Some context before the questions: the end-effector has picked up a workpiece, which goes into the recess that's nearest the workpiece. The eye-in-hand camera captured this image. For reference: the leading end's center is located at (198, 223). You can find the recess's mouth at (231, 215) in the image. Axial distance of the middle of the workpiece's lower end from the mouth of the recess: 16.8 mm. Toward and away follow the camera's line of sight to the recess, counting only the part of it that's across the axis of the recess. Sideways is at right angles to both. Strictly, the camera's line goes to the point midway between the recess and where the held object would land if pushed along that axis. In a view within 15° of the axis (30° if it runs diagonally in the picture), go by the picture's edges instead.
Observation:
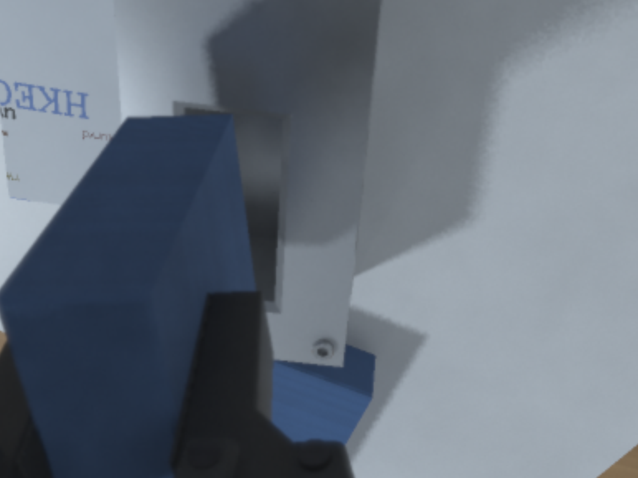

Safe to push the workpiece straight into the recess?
No. Swing the workpiece's rear end 2° to the far side, pivoting on its leading end. Twist it 8° clockwise, as seen from its rear end. Move the workpiece 5.9 mm right and 5.0 mm to the far side. Then push it straight in.

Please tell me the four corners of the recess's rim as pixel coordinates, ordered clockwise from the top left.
(182, 110), (281, 122), (273, 306), (186, 296)

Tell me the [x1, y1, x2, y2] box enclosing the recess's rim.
[182, 110, 281, 306]

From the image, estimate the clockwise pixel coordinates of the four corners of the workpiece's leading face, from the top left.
(132, 119), (229, 116), (256, 313), (171, 315)

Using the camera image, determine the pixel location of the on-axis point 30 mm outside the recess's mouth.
(204, 284)

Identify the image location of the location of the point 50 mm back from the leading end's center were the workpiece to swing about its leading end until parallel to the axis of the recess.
(134, 368)

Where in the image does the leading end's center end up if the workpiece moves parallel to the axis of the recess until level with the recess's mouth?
(214, 187)
